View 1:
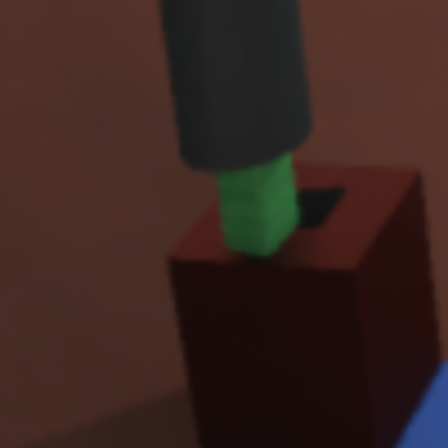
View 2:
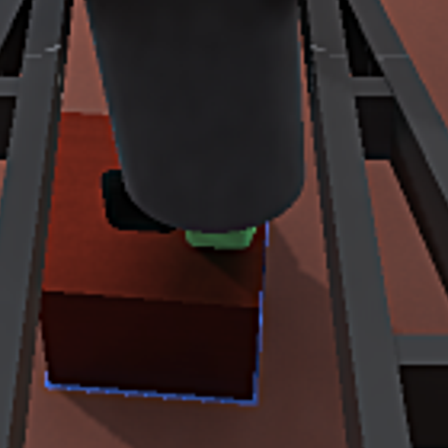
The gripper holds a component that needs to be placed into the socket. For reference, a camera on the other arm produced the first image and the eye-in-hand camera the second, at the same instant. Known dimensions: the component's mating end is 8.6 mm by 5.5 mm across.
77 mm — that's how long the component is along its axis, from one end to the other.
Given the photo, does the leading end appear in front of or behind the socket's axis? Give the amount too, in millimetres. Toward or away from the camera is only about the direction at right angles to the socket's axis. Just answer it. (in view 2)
2.6 mm in front
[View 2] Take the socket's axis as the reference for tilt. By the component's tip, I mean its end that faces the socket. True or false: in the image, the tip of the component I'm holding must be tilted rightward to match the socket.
False
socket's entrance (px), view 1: (304,206)
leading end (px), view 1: (260,237)
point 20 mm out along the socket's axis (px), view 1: (280,28)
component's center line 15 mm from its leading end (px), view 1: (242,97)
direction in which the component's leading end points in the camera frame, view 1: [0.08, 0.92, 0.37]
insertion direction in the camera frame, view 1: [0.08, 0.89, 0.44]
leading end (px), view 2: (220,222)
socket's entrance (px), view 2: (145,201)
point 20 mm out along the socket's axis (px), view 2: (141,101)
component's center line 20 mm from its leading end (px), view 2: (207,125)
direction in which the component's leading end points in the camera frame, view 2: [0.07, 0.61, 0.79]
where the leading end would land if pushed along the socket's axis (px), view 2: (220,224)
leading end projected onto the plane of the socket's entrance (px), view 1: (260,241)
